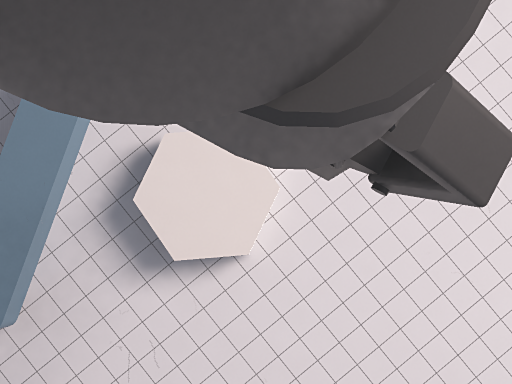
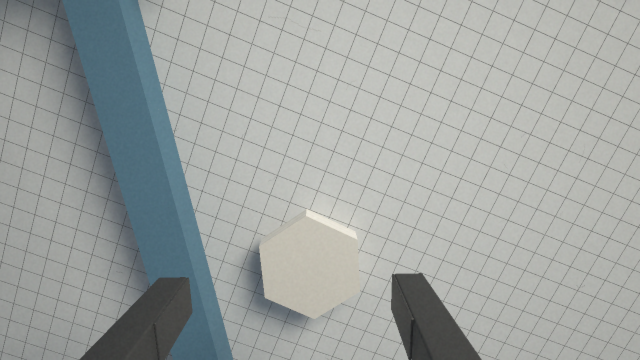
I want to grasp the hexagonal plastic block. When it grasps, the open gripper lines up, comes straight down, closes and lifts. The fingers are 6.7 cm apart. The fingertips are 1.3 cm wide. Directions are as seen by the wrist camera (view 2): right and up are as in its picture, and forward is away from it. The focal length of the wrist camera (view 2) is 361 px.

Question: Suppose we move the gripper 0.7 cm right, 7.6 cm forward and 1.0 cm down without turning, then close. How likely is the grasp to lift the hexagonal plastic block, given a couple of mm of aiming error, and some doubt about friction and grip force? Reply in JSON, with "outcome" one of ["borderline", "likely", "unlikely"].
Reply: {"outcome": "likely"}

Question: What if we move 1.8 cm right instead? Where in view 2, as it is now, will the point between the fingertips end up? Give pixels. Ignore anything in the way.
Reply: (344, 294)

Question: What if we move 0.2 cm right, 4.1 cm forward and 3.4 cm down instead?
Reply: (302, 341)
